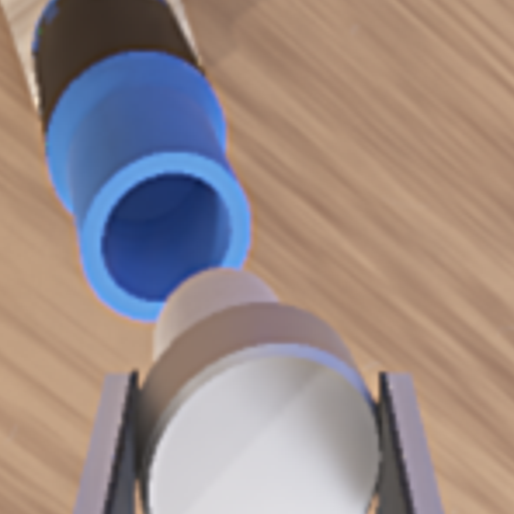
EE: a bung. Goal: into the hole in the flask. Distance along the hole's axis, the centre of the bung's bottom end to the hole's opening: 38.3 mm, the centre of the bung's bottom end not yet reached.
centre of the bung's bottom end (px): (218, 331)
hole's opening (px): (167, 237)
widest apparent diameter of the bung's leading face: 136 px
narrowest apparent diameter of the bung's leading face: 118 px
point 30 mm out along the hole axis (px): (196, 330)
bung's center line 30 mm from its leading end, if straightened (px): (263, 462)
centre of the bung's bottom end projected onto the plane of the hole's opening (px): (177, 212)
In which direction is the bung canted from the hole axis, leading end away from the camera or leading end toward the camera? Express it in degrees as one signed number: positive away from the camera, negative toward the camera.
0.0
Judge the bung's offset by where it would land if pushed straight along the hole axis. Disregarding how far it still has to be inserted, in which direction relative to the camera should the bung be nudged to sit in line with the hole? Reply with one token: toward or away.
away
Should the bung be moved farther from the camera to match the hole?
Yes
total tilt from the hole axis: 0.0 degrees
